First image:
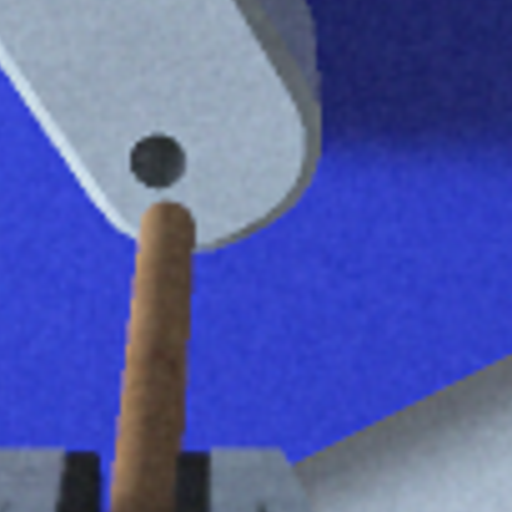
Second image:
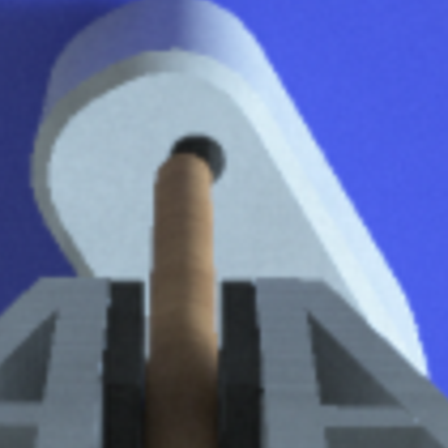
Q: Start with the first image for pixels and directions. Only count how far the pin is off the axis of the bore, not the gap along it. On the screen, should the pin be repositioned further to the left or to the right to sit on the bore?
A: It should be repositioned further to the left.
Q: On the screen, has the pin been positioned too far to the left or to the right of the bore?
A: It has been positioned too far to the right.
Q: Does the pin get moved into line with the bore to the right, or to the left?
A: left
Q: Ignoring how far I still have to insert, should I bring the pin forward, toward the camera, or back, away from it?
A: I should bring it forward.
